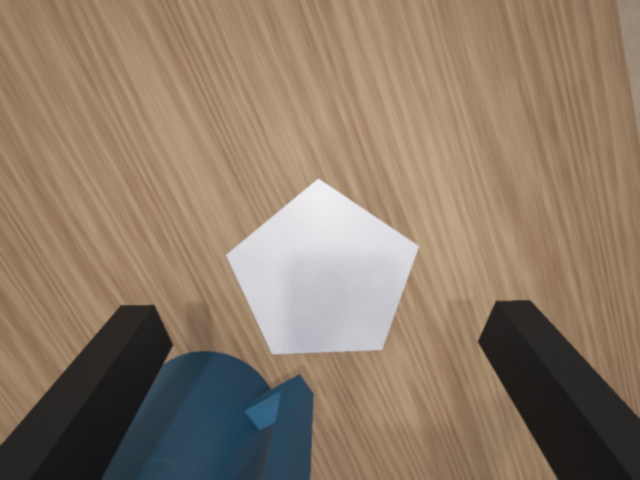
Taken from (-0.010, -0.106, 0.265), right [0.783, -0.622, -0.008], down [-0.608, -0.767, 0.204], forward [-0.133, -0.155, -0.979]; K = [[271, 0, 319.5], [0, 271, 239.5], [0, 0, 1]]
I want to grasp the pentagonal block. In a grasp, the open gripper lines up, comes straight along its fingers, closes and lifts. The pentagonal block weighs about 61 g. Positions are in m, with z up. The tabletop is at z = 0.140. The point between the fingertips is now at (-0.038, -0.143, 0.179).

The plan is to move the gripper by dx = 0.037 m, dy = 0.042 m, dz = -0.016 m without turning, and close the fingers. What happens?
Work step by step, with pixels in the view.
Open fingertips: (181, 160) and (483, 154)
Their height above the table: 0.023 m
Way in: clear.
Between the pads: nothing. They close 0.004 m short of it.
Answer: The fingers miss it, and close on air.
